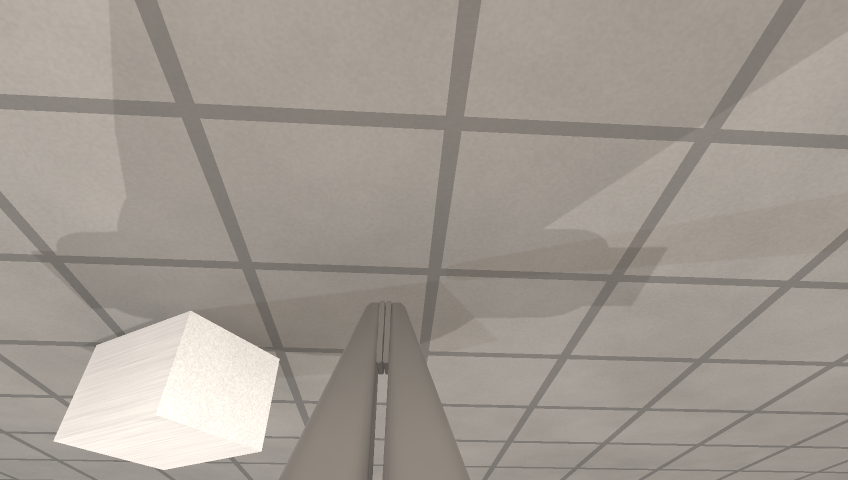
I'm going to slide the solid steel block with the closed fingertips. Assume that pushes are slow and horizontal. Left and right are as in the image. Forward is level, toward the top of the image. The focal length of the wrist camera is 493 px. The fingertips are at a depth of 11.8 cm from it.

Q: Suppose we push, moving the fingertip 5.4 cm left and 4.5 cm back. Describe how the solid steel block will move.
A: It slides, and turns clockwise by about 30° (seen from above).
